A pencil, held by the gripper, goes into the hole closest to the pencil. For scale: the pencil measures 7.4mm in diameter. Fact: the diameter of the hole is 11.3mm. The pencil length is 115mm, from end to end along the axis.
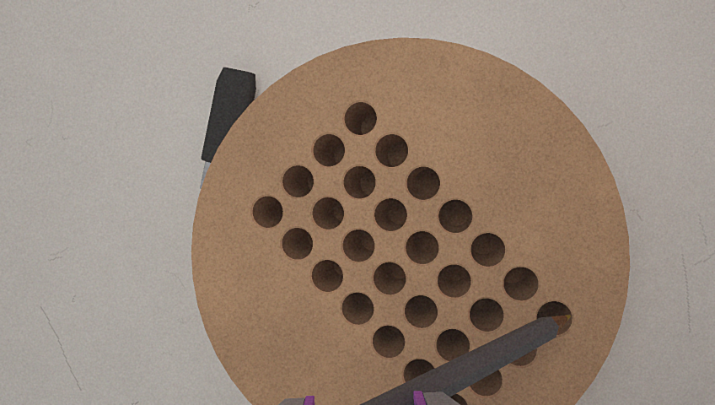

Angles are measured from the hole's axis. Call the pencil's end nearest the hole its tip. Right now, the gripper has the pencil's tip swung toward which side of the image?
Right

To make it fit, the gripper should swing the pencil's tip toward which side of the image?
Left

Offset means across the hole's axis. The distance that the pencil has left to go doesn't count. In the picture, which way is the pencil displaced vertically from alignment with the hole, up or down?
Up

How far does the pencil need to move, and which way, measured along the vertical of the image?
1.4 mm toward the bottom

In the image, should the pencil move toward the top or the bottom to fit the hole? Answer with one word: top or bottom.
bottom

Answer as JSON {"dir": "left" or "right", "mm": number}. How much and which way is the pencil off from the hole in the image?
{"dir": "right", "mm": 4.3}

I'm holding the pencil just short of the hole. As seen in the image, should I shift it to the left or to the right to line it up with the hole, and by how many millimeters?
To the left, 4.3 mm

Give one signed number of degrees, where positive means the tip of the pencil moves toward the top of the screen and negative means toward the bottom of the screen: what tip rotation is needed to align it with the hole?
-3
